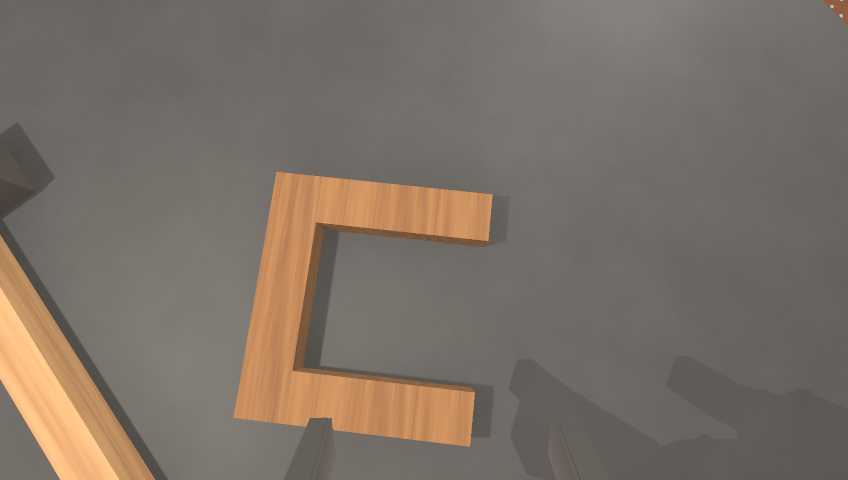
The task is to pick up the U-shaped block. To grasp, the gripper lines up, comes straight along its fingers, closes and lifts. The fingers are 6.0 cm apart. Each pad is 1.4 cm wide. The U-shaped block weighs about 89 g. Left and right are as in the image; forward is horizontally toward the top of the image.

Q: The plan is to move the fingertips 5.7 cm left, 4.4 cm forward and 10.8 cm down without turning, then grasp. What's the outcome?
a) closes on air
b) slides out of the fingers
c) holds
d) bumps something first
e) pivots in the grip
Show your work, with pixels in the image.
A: Open fingertips: [269, 299] and [383, 297]
Their height above the table: 1.2 cm
Way in: a finger hits the U-shaped block at [260, 322].
Answer: d

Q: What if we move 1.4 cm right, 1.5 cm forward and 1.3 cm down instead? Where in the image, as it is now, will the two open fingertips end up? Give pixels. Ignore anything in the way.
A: [389, 377] and [582, 373]

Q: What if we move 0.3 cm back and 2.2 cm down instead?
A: [347, 432] and [532, 429]

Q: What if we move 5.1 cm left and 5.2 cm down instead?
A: [230, 406] and [384, 403]

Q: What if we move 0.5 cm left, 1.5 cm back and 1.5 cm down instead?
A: [326, 478] and [522, 474]
